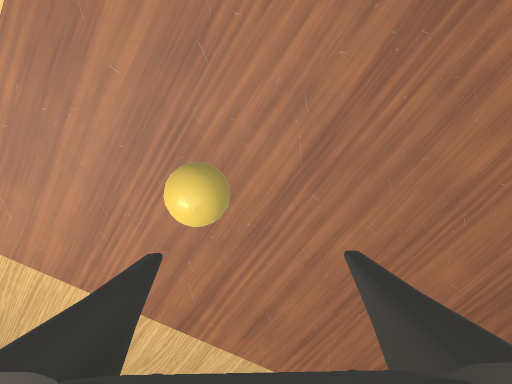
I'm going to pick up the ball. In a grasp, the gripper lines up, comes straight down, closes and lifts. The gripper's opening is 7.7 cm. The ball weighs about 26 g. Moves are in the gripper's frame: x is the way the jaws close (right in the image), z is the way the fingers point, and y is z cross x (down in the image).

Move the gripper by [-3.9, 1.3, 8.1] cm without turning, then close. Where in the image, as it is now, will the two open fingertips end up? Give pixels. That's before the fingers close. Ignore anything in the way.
[143, 201] and [251, 200]

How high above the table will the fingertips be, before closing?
1.5 cm

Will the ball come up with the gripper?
Yes
